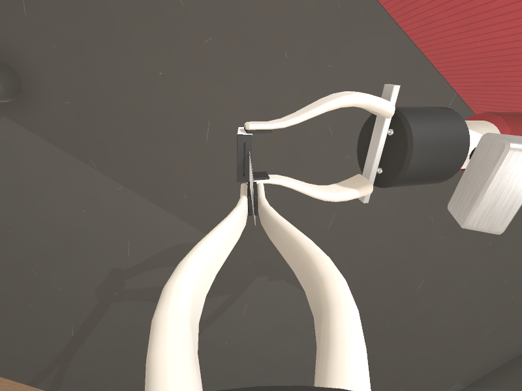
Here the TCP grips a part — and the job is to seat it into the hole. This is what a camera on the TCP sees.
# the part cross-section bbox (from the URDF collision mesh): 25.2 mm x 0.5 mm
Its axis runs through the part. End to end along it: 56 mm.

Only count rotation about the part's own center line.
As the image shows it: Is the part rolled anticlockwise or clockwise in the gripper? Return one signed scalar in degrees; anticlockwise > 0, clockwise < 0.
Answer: 5
